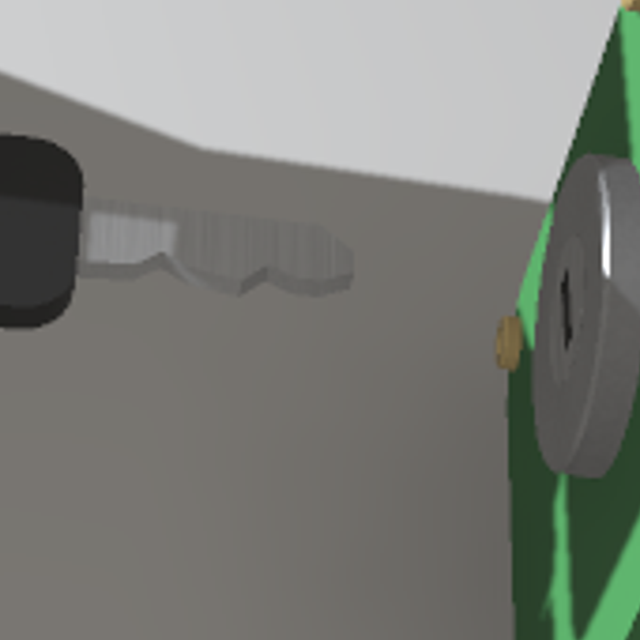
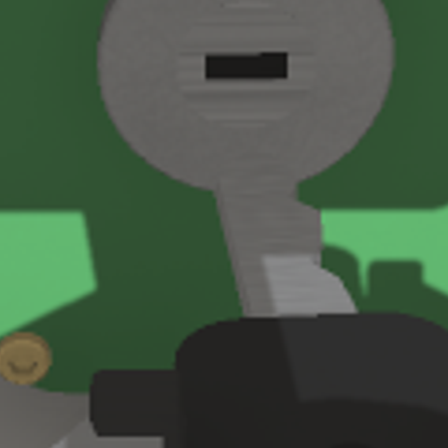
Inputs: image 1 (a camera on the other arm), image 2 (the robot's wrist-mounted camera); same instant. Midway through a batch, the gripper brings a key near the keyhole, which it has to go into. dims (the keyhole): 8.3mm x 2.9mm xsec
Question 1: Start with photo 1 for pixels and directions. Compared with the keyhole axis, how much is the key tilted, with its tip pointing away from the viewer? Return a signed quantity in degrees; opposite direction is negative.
2

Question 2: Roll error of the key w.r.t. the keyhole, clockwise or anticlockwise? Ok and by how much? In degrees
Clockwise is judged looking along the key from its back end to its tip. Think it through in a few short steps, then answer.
Across its tip, its midline runs from (351, 260) to (352, 280)
Matched to the keyhole, that would run from (351, 260) to (352, 280)
So it's rolled about 0°
=> 0°

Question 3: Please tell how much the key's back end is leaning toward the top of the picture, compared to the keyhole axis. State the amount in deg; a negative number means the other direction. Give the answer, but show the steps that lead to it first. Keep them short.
Tip at (351, 270)
30 mm back along its center line: (37, 232)
If it were straight, that would be at (39, 219)
The difference has a component of 13.2 px toward the bottom of the picture
At about 10.44 px/mm, that's 13.2 / 10.44 = 1.3 mm
Its back end leans asin(1.3 / 30) = 2° that way, so its tip points toward the top of the picture
=> -2

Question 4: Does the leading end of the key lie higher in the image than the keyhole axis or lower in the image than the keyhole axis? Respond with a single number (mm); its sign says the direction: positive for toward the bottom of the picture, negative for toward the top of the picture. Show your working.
Tip at (351, 270), keyhole at (566, 309)
Gap along the axis ≈ 19.9 mm
Pushed straight in, it lands at (565, 305)
Its miss has a component of 4.1 px toward the top of the picture
Scale that way ≈ 10.81 px/mm
Offset = 4.1 / 10.81 = 0.4 mm
=> -0.4
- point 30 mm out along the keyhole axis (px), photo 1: (244, 256)
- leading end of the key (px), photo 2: (256, 165)
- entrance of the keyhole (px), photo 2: (246, 66)
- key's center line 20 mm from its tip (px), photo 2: (293, 290)
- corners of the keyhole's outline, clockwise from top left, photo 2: (205, 53), (288, 52), (287, 79), (204, 80)
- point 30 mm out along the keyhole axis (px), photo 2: (277, 220)
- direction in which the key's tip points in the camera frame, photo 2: [-0.08, -0.43, 0.90]
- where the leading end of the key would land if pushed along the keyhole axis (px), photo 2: (238, 70)
